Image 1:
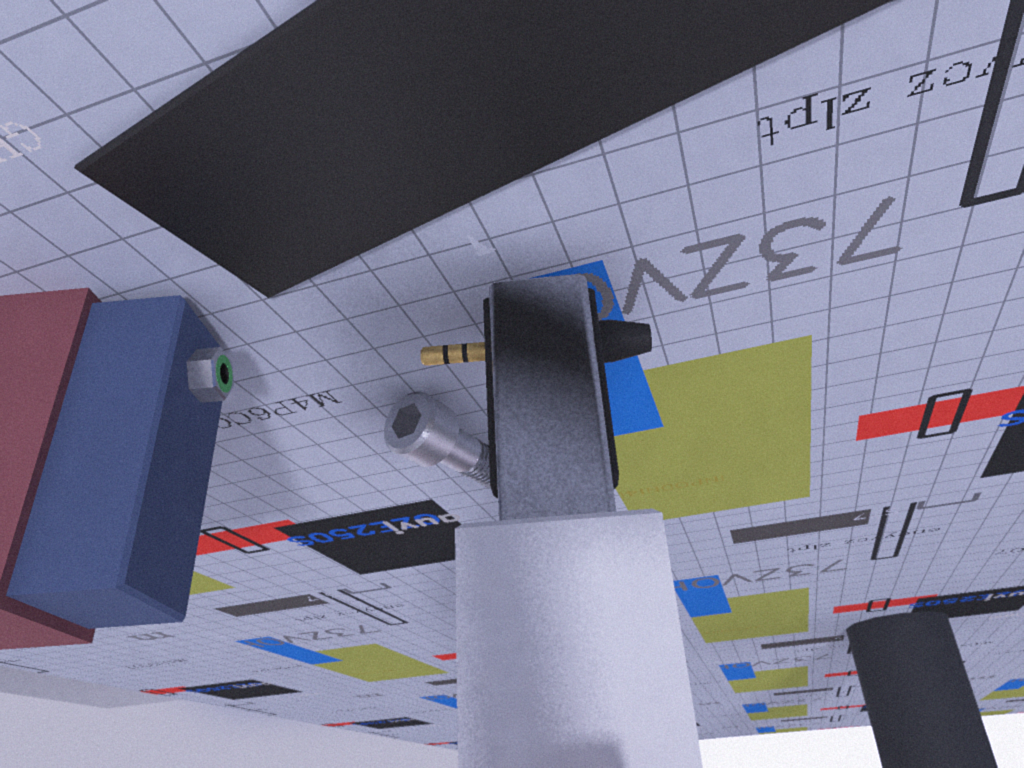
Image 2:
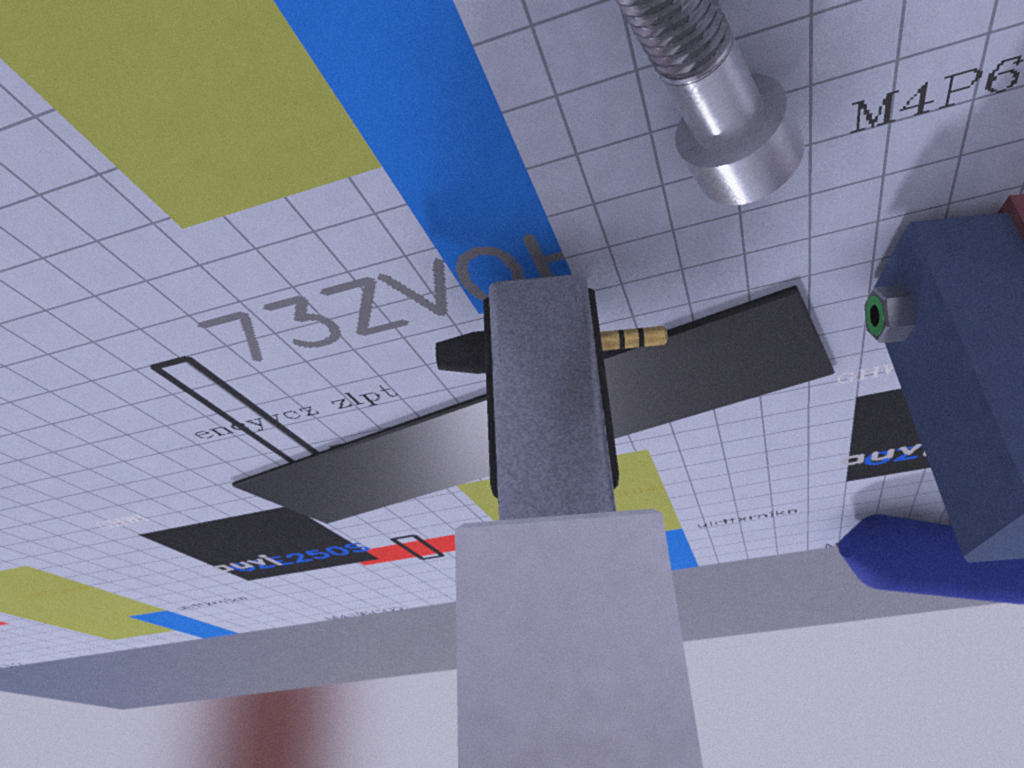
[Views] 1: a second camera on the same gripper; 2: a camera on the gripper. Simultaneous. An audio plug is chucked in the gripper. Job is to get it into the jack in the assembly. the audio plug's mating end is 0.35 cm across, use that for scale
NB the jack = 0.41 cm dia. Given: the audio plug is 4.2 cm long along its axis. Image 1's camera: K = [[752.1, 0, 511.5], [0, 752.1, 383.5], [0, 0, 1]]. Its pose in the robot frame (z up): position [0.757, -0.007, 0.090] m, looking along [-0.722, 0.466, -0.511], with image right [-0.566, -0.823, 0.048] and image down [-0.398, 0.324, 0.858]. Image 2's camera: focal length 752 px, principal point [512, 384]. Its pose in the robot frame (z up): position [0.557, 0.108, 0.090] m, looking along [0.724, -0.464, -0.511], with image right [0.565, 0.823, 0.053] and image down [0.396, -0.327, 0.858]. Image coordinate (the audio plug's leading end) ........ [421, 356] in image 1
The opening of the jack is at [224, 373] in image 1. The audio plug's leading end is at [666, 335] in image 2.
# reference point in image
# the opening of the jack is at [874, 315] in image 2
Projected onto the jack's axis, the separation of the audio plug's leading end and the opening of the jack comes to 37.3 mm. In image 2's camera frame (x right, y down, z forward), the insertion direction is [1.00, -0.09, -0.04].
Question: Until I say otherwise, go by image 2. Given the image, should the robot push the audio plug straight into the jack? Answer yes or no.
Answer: Yes. It's lined up and straight, so guide it straight in.
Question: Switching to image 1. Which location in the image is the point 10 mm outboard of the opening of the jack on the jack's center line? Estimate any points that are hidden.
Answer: [276, 369]
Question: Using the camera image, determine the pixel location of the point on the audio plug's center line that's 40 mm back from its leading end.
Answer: [638, 338]
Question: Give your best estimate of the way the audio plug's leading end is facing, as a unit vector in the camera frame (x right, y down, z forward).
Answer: [-1.00, 0.08, 0.05]
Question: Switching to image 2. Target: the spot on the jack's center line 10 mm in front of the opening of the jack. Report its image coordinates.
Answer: [818, 320]
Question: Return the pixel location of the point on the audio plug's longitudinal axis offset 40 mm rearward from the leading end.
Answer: [448, 355]
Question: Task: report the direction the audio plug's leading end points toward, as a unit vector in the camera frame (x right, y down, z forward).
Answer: [0.99, -0.09, -0.04]
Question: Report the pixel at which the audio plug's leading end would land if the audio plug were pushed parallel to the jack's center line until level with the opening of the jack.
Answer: [874, 316]
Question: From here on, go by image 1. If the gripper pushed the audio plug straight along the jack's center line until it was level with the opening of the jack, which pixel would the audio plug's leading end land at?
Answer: [224, 373]
